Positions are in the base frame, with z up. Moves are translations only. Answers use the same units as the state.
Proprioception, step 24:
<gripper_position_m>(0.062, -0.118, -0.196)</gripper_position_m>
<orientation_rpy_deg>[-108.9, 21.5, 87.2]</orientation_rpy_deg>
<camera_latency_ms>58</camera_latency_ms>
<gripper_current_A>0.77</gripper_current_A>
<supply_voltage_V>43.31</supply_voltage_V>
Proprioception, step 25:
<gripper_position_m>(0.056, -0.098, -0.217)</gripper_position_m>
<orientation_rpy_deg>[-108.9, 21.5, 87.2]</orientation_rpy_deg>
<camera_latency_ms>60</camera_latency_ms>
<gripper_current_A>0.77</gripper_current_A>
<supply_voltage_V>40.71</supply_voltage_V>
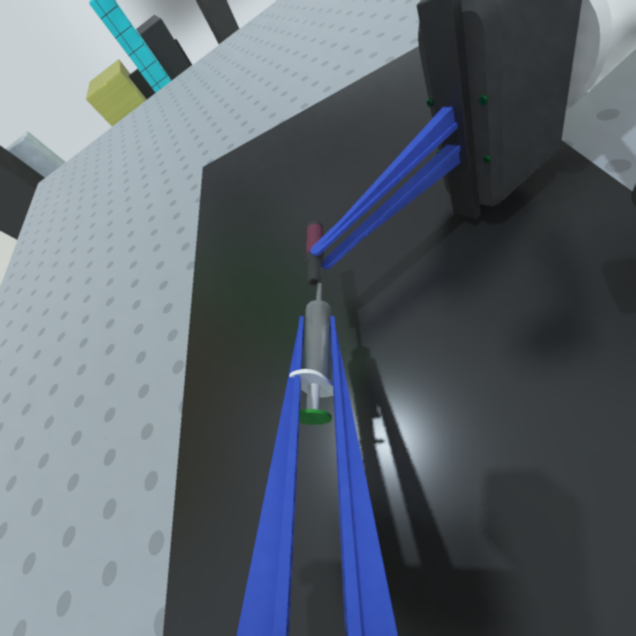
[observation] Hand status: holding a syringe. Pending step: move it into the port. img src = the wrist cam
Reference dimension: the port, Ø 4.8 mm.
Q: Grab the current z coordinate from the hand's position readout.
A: -0.217

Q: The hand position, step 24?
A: (0.062, -0.118, -0.196)
